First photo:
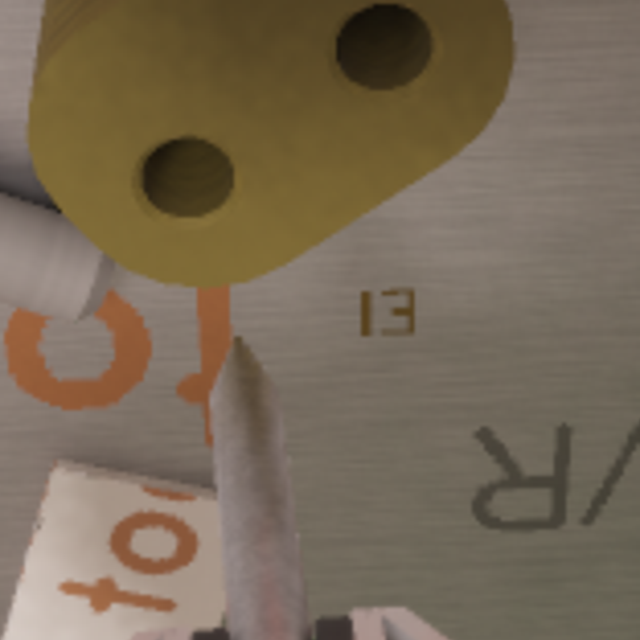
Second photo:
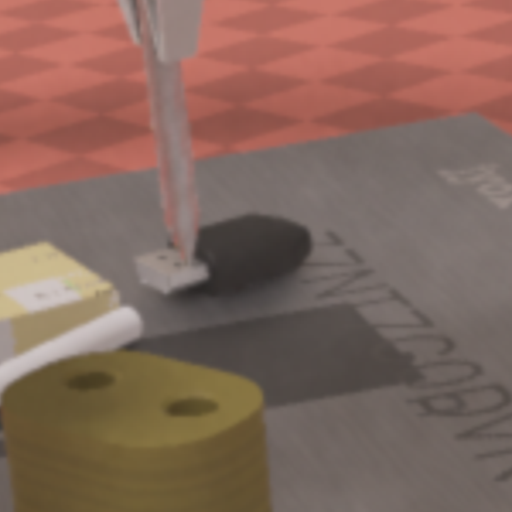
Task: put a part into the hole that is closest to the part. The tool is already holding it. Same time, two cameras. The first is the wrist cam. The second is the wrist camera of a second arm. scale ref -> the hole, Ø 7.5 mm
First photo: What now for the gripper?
Move the part 3.5 mm left and 2.1 mm to the near side. Then push it straight in.
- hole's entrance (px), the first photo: (187, 183)
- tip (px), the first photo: (238, 340)
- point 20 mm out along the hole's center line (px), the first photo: (188, 328)
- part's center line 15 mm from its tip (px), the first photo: (252, 471)
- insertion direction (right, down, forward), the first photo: [-0.03, -0.53, 0.85]
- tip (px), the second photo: (188, 267)
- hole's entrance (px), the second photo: (191, 404)
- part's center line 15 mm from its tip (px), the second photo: (175, 162)
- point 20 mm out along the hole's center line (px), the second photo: (178, 268)
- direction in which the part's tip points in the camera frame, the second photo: [0.16, 0.93, 0.33]
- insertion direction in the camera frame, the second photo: [0.13, 0.93, 0.36]
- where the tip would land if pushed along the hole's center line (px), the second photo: (199, 392)
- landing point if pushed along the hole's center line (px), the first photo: (232, 204)
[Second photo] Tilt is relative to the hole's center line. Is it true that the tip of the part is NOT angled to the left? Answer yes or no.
yes
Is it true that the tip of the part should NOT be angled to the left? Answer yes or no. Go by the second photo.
no
